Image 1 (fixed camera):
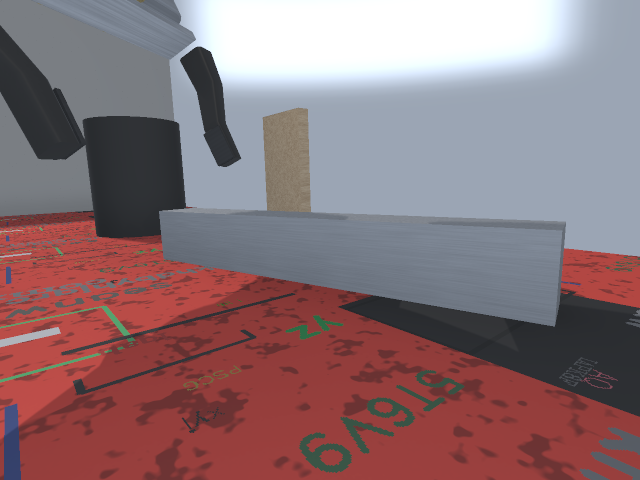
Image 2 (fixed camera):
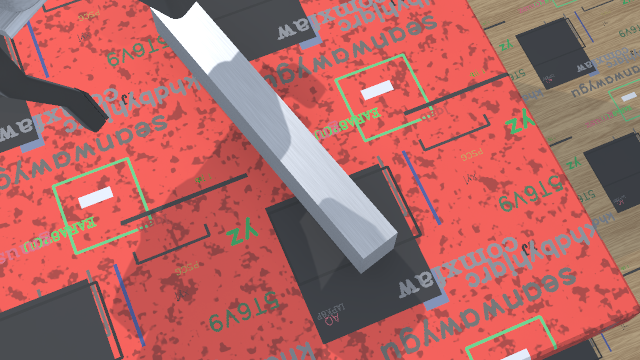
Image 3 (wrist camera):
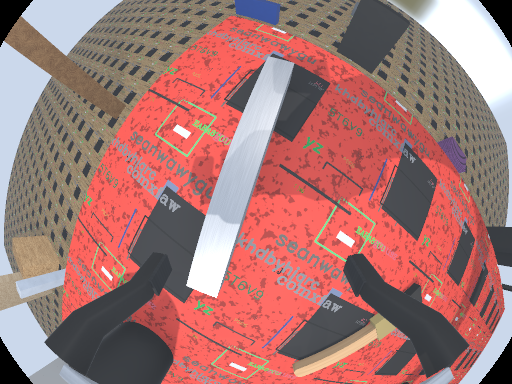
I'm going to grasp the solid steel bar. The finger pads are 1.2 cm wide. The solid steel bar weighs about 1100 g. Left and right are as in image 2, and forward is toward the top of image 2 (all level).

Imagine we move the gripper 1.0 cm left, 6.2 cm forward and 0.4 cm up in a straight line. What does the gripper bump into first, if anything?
Nothing
